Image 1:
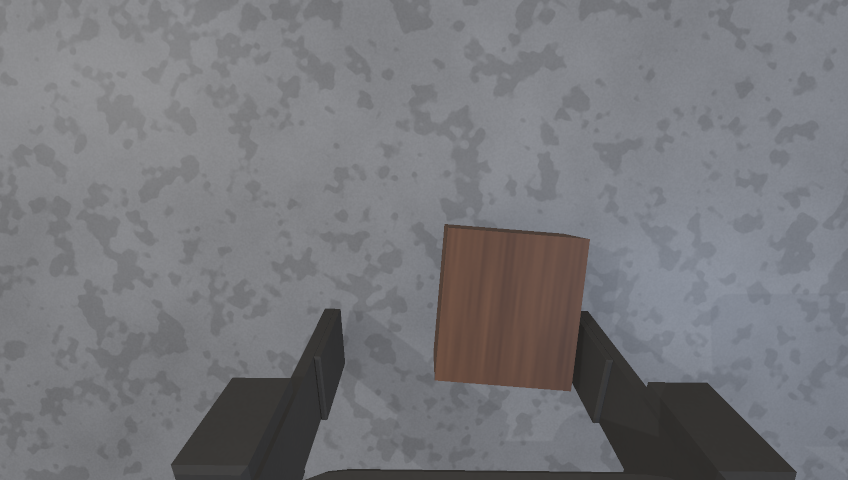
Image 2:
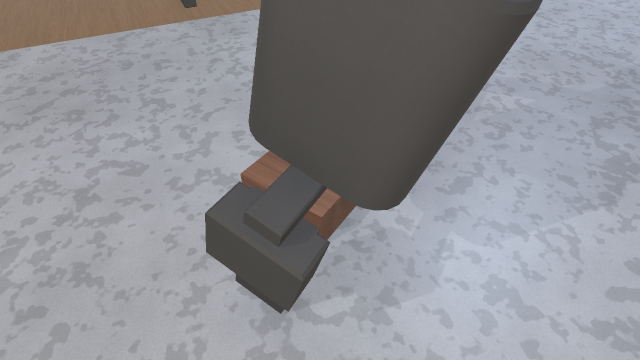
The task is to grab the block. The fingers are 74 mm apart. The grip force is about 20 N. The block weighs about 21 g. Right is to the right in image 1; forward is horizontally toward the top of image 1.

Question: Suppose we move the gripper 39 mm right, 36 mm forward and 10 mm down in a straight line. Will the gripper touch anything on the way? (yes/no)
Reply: yes
